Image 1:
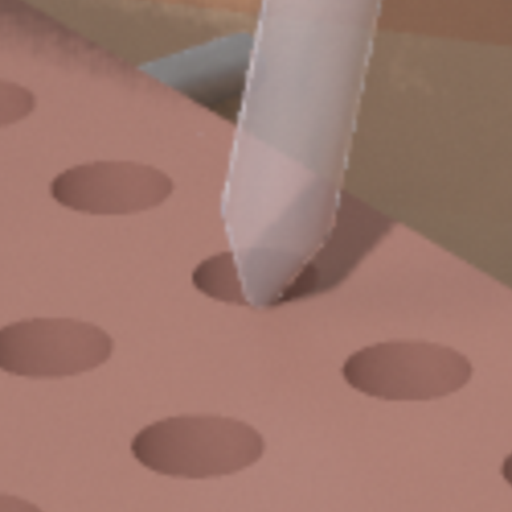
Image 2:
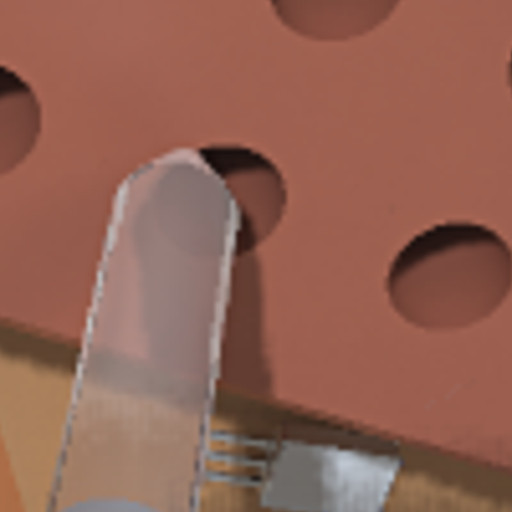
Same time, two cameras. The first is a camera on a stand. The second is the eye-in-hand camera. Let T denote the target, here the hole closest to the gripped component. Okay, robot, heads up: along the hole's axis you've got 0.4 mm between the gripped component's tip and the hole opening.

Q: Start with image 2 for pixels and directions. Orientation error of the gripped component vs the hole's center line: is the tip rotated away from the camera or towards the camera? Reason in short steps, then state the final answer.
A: Tip at x=185, y=160
30 mm back along its center line: x=145, y=380
If it were straight, that would be at x=246, y=394
The difference has a component of 32.1 px towards the camera
At about 12.1 px/mm, that's 32.1 / 12.1 = 2.7 mm
Its tail end leans asin(2.7 / 30) = 5° that way, so its tip points away from the camera
Answer: Away
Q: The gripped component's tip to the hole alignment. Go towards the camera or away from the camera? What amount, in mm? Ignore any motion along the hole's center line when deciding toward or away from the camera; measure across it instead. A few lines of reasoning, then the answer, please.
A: Image 2: tip at x=185, y=160, hole at x=219, y=202
Image 1: tip at x=259, y=300, hole at x=255, y=276
Let g be the gap along the axis, d the offset away from image 2's camera, and s the offset to the right in image 2
s ≈ -1.7 mm
In image 2 it looks -3.8 mm out along the axis: 0.55 g + 0.84 d + 0.01 s = -3.8
In image 1 it looks -1.9 mm out along the axis: 0.89 g + 0.44 d + 0.13 s = -1.9
Solving: g = 0.5 mm, d = -4.8 mm
Answer: 4.8 mm away
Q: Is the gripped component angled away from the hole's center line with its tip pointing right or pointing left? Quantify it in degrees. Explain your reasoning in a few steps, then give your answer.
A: Tip at x=185, y=160
30 mm back along its center line: x=145, y=380
If it were straight, that would be at x=246, y=394
The difference has a component of 93.7 px left
At about 15.13 px/mm, that's 93.7 / 15.13 = 6.2 mm
Its tail end leans asin(6.2 / 30) = 12° that way, so its tip points right
Answer: 12 degrees right
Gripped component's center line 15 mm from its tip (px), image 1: x=291, y=148
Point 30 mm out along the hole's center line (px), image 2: x=285, y=438
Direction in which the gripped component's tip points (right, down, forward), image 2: [0.08, -0.50, 0.86]
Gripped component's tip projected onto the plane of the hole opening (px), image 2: x=184, y=158
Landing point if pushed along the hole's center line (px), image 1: x=259, y=304
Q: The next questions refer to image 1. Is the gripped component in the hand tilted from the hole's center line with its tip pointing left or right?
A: Left
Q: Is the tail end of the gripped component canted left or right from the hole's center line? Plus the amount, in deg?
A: 10 degrees right
